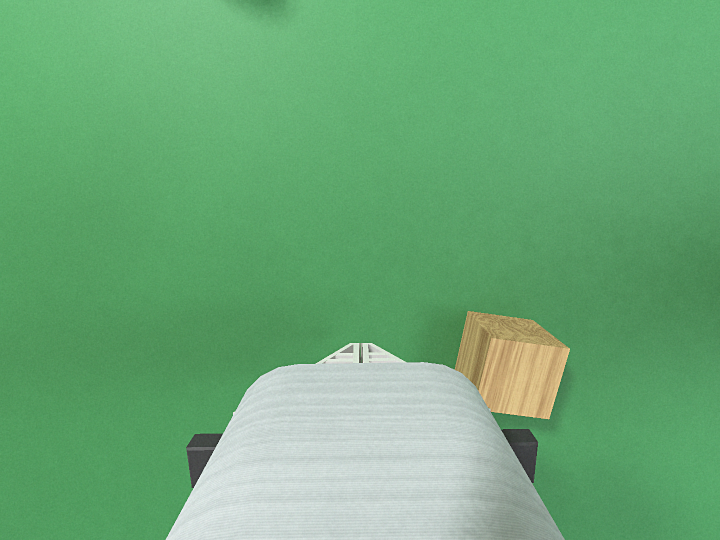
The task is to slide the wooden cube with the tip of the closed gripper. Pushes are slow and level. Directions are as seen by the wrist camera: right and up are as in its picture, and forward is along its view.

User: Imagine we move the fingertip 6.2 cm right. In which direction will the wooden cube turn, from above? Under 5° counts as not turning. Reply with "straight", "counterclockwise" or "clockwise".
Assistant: clockwise

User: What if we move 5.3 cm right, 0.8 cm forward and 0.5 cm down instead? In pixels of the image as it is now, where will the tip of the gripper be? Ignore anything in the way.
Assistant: (484, 362)

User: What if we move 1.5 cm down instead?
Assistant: (360, 390)

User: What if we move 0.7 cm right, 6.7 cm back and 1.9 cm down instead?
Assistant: (390, 507)

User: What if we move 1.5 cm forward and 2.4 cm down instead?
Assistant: (360, 400)

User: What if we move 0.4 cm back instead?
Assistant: (360, 357)

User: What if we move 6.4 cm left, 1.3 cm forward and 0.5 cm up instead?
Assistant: (217, 336)
